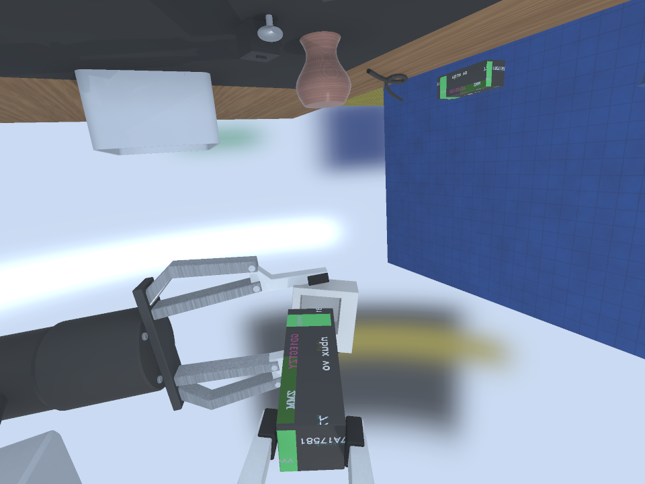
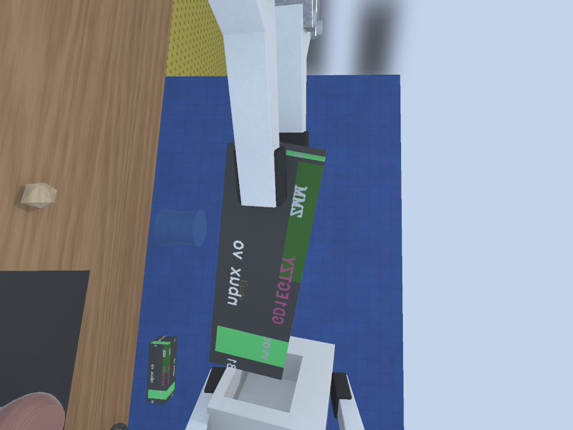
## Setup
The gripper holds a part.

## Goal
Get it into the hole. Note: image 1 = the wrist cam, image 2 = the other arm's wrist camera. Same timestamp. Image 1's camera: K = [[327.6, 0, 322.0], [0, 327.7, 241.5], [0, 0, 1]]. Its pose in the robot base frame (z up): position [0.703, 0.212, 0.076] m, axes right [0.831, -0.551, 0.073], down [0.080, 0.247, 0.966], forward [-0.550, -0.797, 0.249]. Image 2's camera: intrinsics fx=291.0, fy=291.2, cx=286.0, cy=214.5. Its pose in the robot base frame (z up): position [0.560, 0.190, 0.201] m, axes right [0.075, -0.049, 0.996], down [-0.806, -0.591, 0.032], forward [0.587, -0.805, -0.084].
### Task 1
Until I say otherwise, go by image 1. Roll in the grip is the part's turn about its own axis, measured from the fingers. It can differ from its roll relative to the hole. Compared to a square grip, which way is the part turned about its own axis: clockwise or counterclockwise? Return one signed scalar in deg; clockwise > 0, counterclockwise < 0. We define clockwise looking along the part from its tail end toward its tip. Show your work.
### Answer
Across its tip, its midline runs from [289, 327] to [332, 325]
Square in the fingers, that would run from [289, 325] to [332, 327]
So it's rolled about 4° counterclockwise
Answer: -4
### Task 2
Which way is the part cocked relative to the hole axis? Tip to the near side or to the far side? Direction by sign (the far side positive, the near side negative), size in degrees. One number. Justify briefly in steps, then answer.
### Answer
Tip at [311, 326]
50 mm back along its center line: [311, 390]
If it were straight, that would be at [305, 378]
The difference has a component of 11.5 px to the far side
At about 1.74 px/mm, that's 11.5 / 1.74 = 6.6 mm
Its tail end leans asin(6.6 / 50) = 8° that way, so its tip points to the near side
Answer: -8
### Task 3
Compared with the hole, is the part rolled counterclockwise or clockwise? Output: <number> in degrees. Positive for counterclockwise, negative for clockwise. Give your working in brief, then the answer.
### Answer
Across its tip, its midline runs from [289, 327] to [332, 325]
Matched to the hole, that would run from [289, 325] to [332, 327]
So it's rolled about 5° counterclockwise
Answer: +5
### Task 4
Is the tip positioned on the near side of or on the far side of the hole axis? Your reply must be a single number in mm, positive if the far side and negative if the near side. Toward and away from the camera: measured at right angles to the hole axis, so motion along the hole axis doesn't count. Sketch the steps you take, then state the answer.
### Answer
Image 1: tip at [311, 326], hole at [319, 315]
Image 2: tip at [254, 344], hole at [266, 374]
Let g be the gap along the axis, d the offset away from image 1's camera, and s the offset to the right in image 1
s ≈ -5.0 mm
In image 1 it looks 7.4 mm out along the axis: 0.47 g + 0.88 d + 0.02 s = 7.4
In image 2 it looks 11.3 mm out along the axis: 0.64 g - 0.25 d + 0.73 s = 11.3
Solving: g = 22.1 mm, d = -3.3 mm
Answer: -3.3
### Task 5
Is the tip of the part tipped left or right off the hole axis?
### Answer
Left
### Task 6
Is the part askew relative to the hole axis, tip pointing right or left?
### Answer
Left
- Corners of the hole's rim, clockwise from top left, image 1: [300, 294], [341, 298], [337, 334], [298, 331]
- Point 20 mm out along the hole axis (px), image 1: [318, 329]
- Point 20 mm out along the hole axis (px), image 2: [265, 340]
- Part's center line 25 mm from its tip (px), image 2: [261, 292]
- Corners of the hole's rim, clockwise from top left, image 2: [247, 344], [302, 356], [289, 413], [223, 396]
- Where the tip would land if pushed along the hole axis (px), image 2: [255, 382]
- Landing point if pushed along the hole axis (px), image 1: [312, 310]
